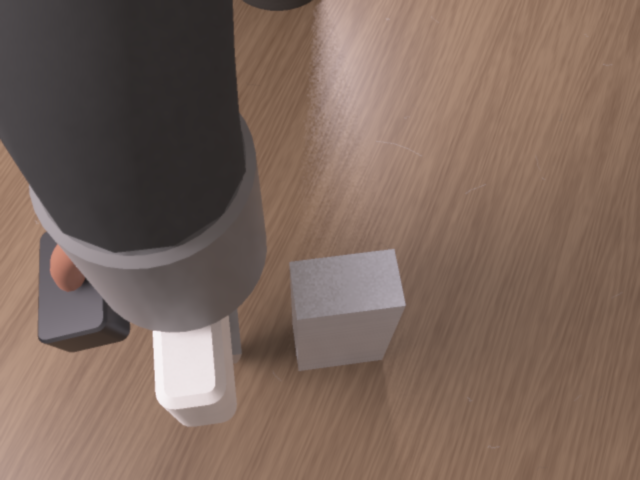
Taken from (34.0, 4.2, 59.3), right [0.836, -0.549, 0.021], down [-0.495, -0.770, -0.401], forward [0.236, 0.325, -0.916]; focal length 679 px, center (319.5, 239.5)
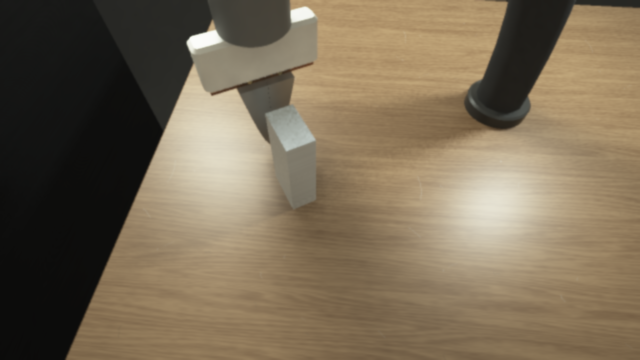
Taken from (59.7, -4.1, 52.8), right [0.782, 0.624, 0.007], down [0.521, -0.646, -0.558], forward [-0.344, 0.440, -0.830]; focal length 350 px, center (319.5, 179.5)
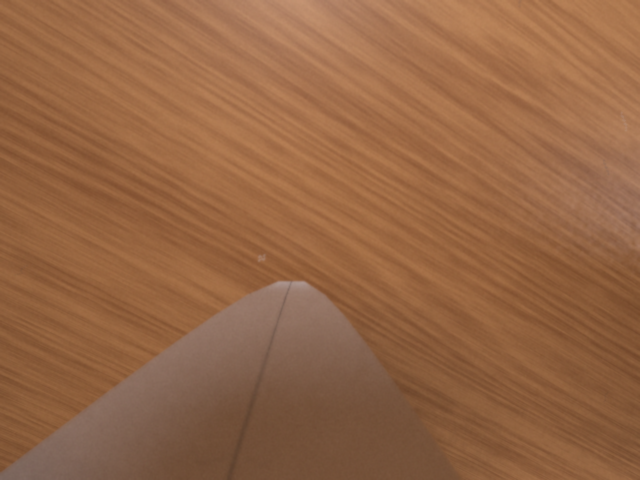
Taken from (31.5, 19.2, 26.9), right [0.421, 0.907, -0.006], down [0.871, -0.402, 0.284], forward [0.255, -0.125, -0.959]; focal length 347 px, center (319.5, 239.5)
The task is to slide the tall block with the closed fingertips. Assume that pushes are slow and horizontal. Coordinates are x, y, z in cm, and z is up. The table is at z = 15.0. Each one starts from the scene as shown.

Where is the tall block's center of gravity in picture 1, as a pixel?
(341, 316)

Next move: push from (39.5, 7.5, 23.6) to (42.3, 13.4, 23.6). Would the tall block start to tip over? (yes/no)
yes

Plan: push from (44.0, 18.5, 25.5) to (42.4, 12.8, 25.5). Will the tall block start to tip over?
Yes
